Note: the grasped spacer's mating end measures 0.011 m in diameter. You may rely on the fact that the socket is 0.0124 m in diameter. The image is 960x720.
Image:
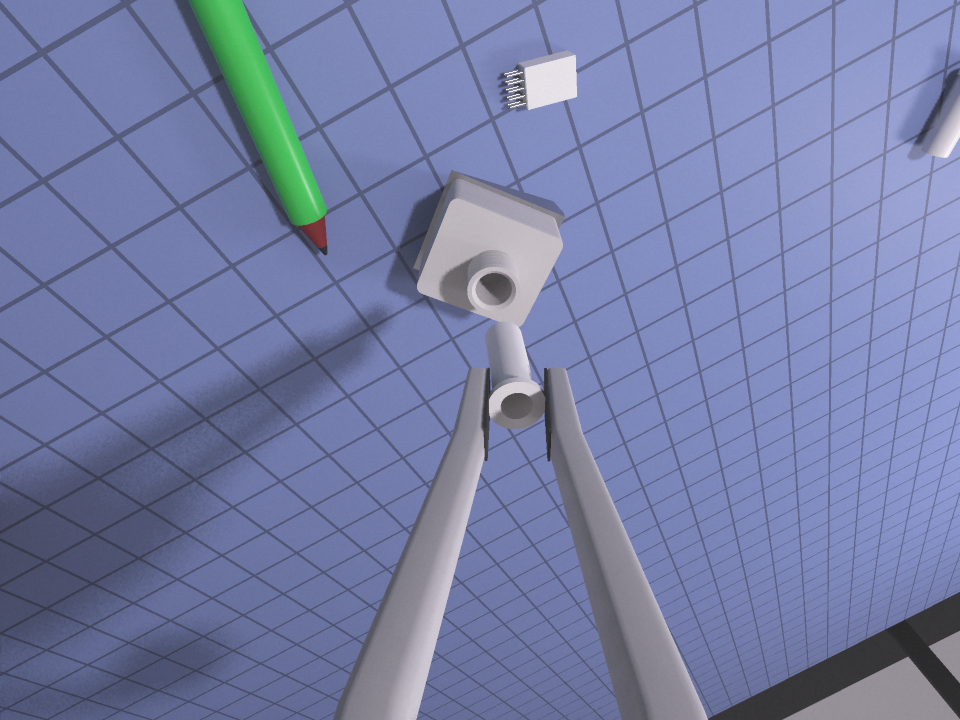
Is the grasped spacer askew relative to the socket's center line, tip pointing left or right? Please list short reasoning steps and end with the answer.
Tip at [503, 337]
30 mm back along its center line: [515, 397]
If it were straight, that would be at [508, 397]
The difference has a component of 7.0 px right
At about 3.9 px/mm, that's 7.0 / 3.9 = 1.8 mm
Its back end leans asin(1.8 / 30) = 3° that way, so its tip points left
Final answer: left
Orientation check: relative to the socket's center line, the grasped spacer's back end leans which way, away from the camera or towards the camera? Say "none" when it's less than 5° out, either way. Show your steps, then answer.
Tip at [503, 337]
30 mm back along its center line: [515, 397]
If it were straight, that would be at [508, 397]
The difference has a component of 0.0 px away from the camera
At about 3.13 px/mm, that's 0.0 / 3.13 = 0.0 mm
Its back end leans asin(0.0 / 30) = 0° that way
Final answer: none
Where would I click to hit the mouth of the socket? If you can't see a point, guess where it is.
[493, 291]
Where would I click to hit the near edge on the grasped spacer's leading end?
[502, 321]
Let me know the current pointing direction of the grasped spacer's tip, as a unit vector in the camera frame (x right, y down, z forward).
[-0.07, -0.54, 0.84]
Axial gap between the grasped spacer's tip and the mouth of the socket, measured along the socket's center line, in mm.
30.3 mm
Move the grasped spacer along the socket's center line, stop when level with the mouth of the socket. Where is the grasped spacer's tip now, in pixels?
[499, 291]
